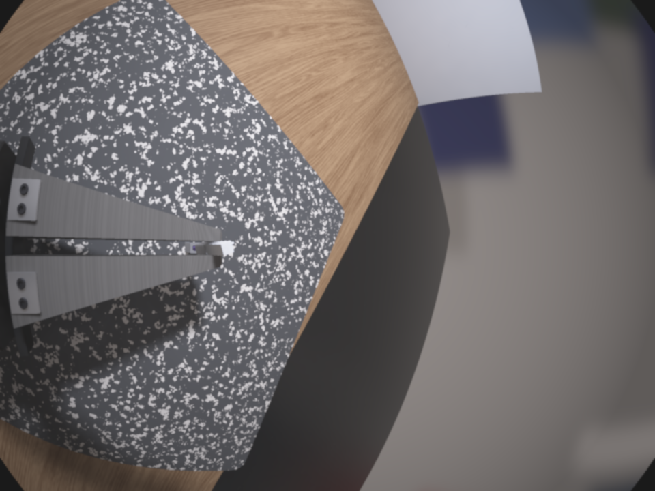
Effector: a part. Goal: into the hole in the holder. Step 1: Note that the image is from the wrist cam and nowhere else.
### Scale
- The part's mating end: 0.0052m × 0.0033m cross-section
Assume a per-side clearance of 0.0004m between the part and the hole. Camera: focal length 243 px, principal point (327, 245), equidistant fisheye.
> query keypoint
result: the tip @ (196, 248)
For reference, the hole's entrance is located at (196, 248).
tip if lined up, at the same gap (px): (201, 248)

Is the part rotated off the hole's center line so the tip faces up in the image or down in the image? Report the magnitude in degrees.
1.6° down

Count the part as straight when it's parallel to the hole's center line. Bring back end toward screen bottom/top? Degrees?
Toward screen bottom, 1.6°

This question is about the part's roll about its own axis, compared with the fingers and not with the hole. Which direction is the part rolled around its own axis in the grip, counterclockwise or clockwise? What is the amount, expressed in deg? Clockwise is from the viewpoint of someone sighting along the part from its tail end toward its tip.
Hard to tell from this view: probably between 10.0° clockwise and 29.0° counterclockwise. I'd look again from closer, or from another side.
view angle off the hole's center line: 20.6°
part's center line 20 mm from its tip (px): (206, 248)
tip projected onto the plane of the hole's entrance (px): (190, 247)
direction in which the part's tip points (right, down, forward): [-0.78, 0.01, 0.62]

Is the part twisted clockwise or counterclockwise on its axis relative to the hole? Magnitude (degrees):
Can't tell exactly from this view: probably between 14.0° clockwise and 25.0° counterclockwise. A closer look or another angle would help.

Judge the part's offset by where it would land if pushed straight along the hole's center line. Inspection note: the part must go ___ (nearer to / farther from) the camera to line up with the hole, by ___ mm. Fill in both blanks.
Farther from, 4.5 mm

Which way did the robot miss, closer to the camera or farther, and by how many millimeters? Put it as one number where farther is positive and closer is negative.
-4.5 mm
